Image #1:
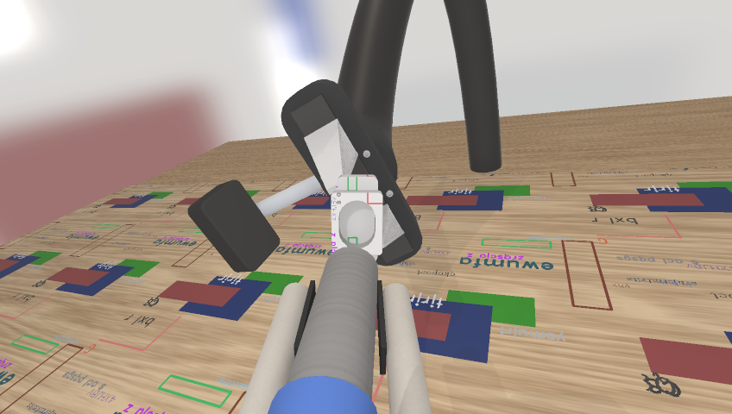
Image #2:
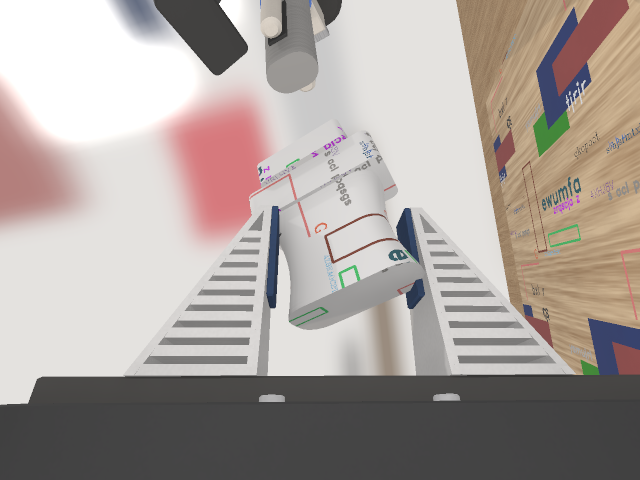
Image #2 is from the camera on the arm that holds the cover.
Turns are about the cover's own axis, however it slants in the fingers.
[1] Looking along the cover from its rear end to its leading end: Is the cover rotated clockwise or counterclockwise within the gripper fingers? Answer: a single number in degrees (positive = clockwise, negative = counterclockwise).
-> -30.3

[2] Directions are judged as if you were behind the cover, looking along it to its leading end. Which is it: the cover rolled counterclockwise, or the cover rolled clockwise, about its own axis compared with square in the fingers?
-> Counterclockwise

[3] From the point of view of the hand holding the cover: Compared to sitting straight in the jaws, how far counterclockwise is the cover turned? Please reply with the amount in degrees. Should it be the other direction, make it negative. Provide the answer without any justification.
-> 30.3
